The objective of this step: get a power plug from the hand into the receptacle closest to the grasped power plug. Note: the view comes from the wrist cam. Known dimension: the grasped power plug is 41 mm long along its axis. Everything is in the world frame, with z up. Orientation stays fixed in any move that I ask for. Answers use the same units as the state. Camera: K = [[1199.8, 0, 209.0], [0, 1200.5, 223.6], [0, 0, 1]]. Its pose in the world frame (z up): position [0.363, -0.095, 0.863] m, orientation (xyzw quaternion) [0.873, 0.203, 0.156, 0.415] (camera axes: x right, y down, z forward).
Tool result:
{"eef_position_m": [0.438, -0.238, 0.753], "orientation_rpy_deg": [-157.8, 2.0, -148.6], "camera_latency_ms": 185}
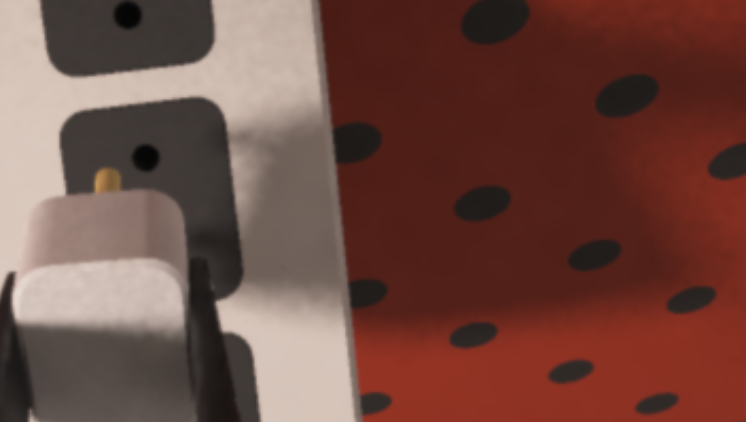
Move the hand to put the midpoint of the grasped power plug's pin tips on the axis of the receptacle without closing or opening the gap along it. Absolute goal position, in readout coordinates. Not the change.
[0.443, -0.234, 0.753]

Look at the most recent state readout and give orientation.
[-157.8, 2.0, -148.6]

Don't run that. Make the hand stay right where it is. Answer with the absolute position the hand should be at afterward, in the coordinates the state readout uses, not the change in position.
[0.438, -0.238, 0.753]
